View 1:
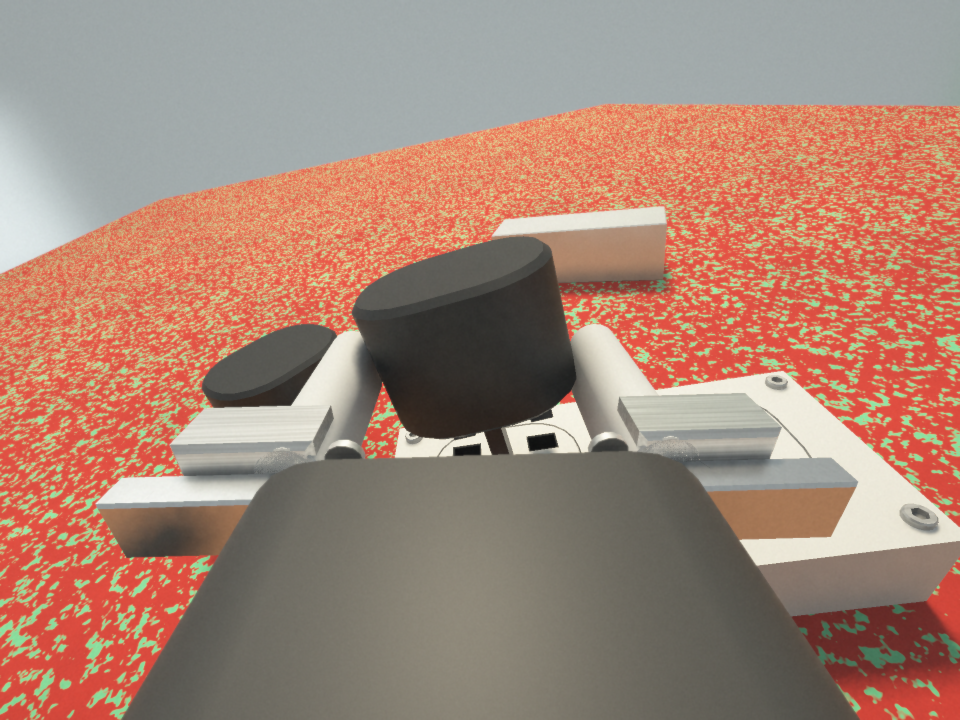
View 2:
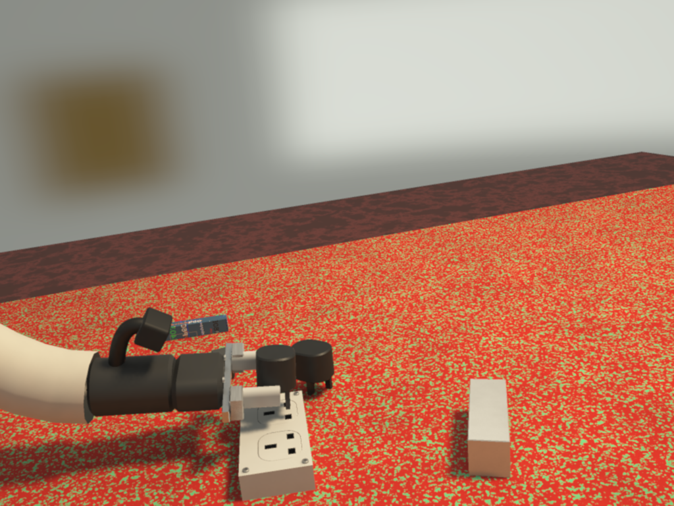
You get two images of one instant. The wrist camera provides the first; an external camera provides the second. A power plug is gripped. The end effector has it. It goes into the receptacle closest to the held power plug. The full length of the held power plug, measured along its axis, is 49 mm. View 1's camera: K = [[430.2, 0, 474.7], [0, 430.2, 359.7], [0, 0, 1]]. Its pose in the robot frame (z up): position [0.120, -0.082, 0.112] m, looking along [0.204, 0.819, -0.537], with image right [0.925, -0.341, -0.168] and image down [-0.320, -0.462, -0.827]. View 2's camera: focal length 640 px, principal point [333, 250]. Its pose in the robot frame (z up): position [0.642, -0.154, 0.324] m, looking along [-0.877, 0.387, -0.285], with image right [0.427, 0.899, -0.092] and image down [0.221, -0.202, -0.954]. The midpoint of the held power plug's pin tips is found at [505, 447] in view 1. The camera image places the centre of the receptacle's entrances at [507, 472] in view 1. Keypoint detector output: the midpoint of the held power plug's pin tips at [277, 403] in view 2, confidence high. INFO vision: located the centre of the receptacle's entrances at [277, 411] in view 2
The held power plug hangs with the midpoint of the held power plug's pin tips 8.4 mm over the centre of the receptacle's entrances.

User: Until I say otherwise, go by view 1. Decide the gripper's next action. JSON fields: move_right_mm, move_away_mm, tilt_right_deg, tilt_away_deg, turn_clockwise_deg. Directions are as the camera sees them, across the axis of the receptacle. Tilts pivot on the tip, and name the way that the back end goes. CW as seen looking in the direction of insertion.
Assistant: {"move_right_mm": -0.7, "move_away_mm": -0.6, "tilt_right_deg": 6, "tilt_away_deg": -6, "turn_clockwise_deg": 0}
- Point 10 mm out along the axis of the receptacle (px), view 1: [502, 445]
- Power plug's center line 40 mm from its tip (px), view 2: [275, 361]
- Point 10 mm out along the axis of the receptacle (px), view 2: [276, 402]
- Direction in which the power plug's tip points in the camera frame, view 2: [0.01, 0.99, 0.17]
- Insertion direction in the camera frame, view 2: [0.09, 0.95, 0.28]
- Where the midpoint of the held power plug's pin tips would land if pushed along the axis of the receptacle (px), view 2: [278, 412]
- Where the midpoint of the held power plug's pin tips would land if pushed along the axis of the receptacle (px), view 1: [509, 469]
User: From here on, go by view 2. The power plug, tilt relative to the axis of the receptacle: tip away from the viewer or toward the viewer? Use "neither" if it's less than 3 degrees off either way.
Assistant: Toward
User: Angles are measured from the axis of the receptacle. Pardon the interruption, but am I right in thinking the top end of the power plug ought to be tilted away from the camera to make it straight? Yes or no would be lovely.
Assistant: No
